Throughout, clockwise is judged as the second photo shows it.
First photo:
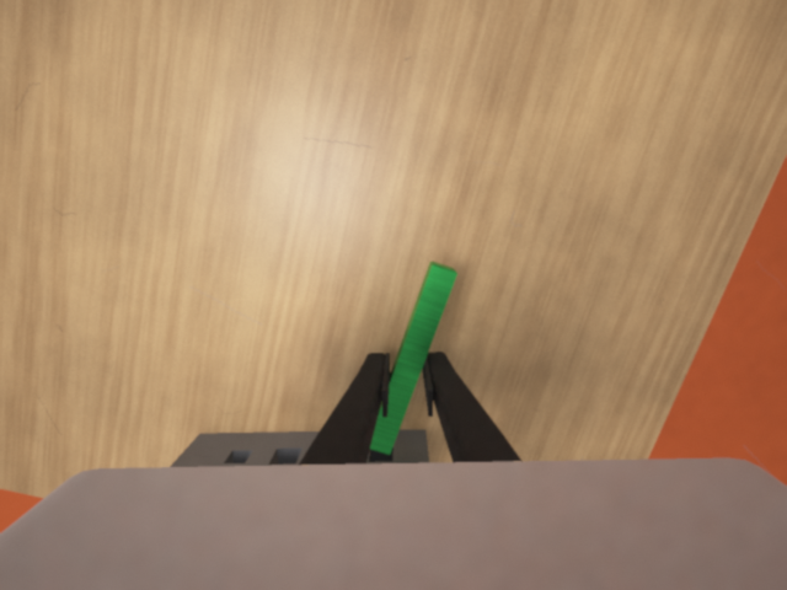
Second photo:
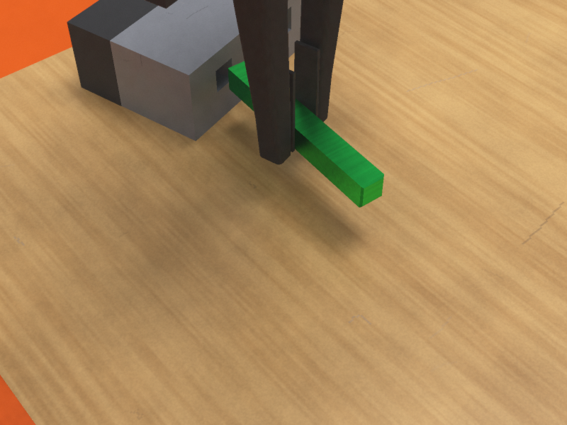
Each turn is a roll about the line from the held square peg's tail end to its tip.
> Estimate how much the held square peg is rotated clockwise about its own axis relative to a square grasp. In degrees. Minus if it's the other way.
0

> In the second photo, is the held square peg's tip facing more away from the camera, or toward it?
away
